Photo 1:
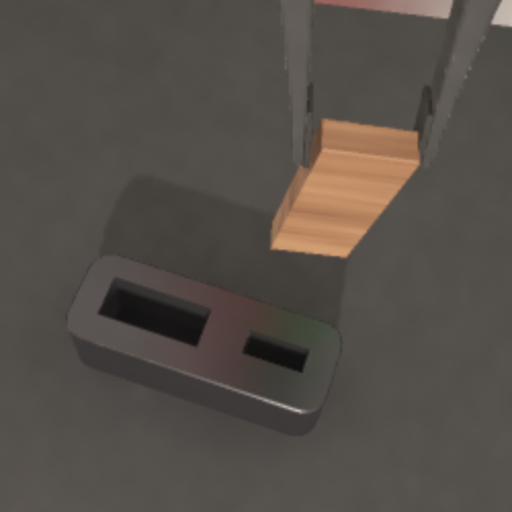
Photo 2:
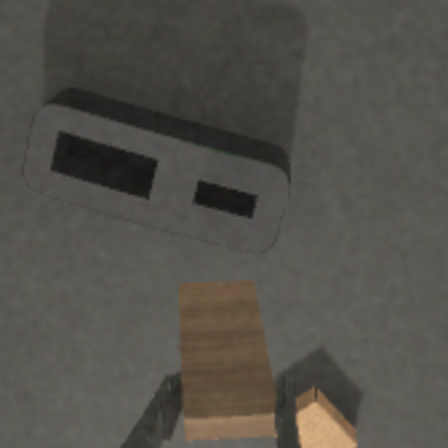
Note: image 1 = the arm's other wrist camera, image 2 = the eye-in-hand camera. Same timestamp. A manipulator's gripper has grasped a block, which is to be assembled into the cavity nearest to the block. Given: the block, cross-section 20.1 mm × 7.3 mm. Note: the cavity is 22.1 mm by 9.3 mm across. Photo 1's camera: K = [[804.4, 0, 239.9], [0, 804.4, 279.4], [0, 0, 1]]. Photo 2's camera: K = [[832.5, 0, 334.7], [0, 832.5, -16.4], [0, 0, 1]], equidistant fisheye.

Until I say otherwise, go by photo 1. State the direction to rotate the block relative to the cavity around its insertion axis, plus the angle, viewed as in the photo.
clockwise, 15.7°
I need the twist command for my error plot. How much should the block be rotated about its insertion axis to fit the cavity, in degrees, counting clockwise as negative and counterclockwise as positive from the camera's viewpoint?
-15.7°
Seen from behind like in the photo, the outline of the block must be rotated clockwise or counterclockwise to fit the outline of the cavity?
clockwise
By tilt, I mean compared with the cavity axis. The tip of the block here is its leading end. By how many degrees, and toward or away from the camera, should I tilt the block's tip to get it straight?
6.4 degrees, toward the camera.
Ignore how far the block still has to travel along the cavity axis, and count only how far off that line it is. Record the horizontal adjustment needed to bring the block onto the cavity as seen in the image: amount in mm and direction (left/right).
2.4 mm left
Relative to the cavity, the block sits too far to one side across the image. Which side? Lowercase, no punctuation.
right
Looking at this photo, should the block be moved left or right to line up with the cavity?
It should be moved left.
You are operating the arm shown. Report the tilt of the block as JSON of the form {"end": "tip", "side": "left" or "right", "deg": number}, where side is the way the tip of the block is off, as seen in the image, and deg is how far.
{"end": "tip", "side": "left", "deg": 8.0}
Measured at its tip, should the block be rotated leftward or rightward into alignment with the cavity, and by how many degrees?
Rightward, 8.0°
